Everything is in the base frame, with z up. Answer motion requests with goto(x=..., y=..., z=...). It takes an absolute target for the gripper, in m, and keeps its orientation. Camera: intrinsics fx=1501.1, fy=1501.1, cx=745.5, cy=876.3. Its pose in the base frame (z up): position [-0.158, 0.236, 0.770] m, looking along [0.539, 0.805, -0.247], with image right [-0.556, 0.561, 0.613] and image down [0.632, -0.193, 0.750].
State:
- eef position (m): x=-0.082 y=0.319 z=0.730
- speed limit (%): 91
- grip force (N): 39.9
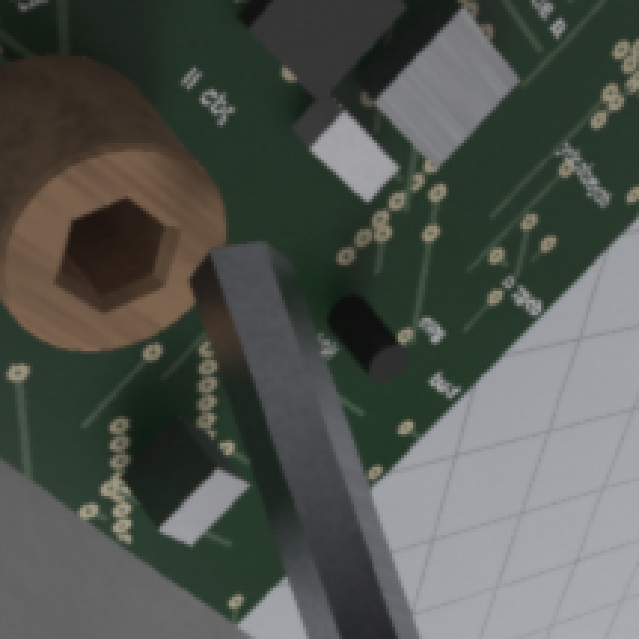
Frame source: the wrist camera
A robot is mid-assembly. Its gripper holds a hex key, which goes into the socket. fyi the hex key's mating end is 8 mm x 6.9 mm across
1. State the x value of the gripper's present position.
-0.082 m
